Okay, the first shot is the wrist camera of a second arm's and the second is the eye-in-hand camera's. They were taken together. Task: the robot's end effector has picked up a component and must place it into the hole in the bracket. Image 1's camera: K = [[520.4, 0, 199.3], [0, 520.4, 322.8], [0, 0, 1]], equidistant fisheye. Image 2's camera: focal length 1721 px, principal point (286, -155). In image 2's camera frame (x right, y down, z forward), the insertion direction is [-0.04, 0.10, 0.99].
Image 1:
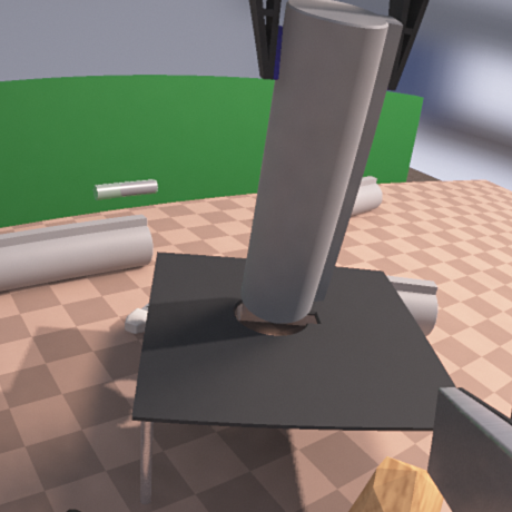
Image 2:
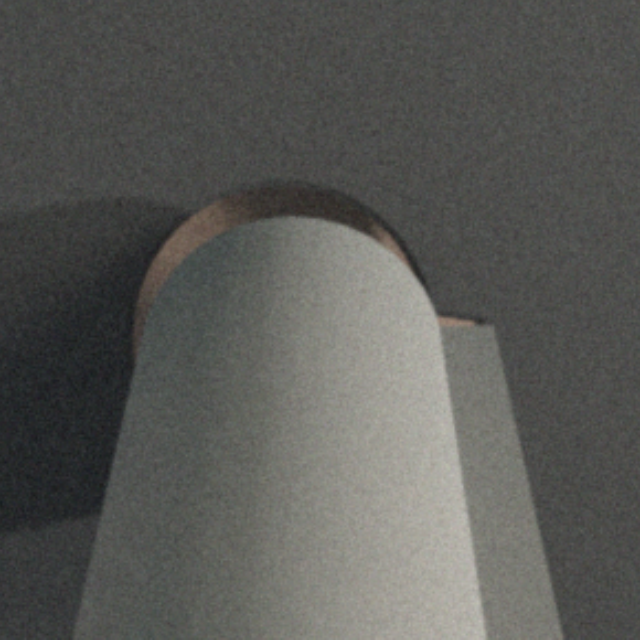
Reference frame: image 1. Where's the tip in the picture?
(276, 297)
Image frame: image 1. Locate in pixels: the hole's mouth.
(271, 314)
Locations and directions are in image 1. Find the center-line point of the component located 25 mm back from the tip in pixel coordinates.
(285, 260)
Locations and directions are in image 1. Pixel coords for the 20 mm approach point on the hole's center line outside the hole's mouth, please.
(277, 279)
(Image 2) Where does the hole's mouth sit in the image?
(280, 337)
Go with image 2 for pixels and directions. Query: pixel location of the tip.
(292, 357)
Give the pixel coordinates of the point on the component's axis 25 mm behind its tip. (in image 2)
(288, 466)
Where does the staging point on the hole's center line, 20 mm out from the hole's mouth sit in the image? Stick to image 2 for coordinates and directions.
(286, 368)
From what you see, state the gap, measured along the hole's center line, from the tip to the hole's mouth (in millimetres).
10.1 mm
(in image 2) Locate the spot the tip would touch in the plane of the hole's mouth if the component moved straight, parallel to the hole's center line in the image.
(288, 341)
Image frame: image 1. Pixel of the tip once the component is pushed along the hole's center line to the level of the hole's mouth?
(273, 314)
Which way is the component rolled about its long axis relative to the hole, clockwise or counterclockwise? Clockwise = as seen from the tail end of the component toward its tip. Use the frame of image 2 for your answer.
Counterclockwise
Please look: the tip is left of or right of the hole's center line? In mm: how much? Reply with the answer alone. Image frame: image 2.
Right, 1.0 mm
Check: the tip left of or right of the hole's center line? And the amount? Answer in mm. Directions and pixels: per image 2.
Right, 1.0 mm
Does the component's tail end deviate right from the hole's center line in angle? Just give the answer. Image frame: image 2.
No
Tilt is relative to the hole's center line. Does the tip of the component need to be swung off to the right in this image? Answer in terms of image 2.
No.
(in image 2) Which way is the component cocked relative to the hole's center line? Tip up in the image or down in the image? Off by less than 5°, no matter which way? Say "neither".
Up
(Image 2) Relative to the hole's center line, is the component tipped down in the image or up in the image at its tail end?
Down
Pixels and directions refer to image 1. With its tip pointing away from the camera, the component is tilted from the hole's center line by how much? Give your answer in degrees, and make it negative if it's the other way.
16
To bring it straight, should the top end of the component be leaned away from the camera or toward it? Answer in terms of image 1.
Lean it 16 degrees away from the camera.
